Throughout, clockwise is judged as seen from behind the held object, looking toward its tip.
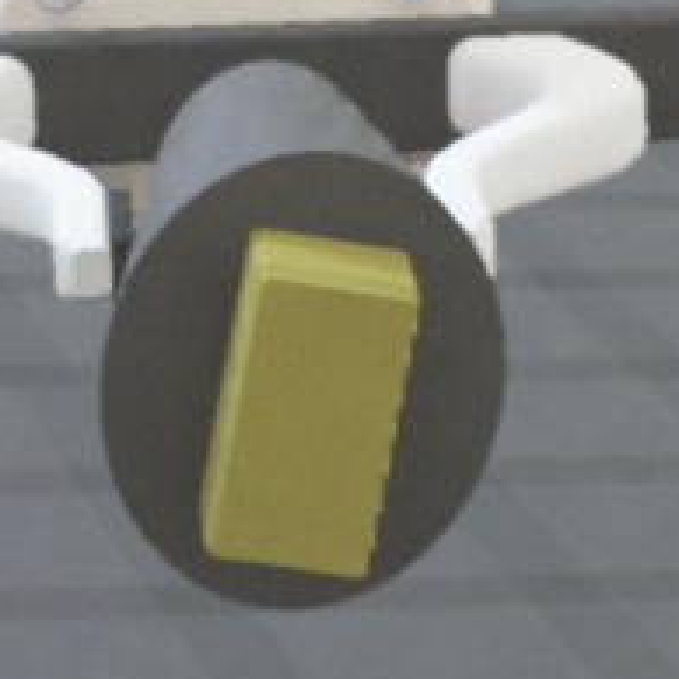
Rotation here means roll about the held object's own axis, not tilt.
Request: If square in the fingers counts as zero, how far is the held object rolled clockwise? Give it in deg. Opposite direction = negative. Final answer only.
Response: -12
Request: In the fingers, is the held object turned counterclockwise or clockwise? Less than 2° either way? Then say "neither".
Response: Counterclockwise
